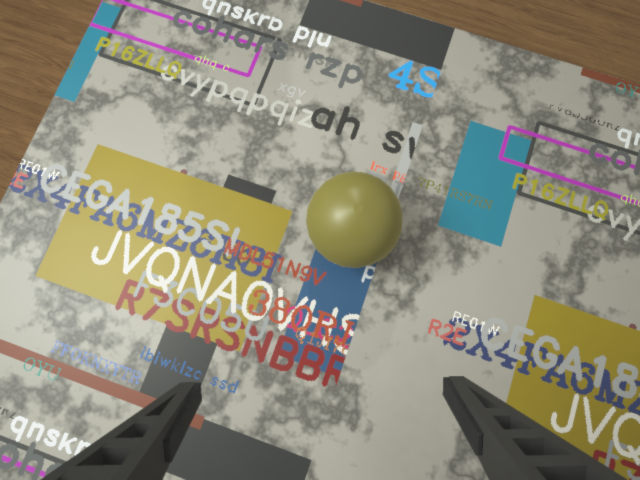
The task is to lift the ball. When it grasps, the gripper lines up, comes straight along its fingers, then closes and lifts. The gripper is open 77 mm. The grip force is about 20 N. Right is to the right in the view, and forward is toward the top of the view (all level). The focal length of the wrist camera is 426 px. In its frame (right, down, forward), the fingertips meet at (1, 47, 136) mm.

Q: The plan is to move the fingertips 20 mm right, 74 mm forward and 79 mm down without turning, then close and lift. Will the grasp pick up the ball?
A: Yes.

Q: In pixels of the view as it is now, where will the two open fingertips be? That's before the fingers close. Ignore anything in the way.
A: (286, 219) and (431, 216)

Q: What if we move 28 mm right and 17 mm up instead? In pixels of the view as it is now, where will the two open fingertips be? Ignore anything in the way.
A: (284, 401) and (559, 395)
